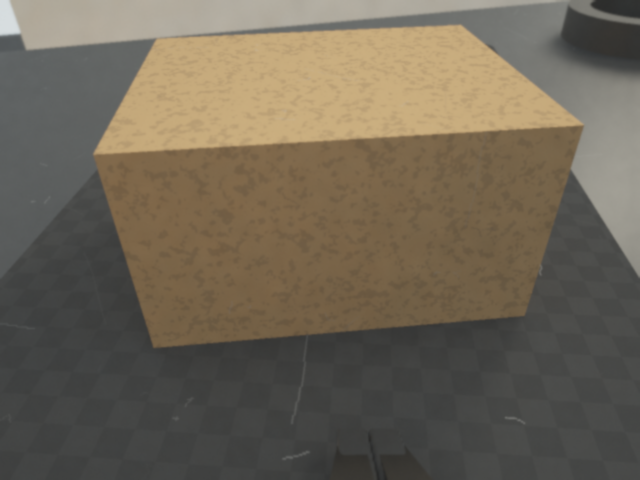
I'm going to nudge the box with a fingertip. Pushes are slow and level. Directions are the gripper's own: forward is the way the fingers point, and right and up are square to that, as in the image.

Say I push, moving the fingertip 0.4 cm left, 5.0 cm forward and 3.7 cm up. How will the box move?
It slides along with almost no turn.
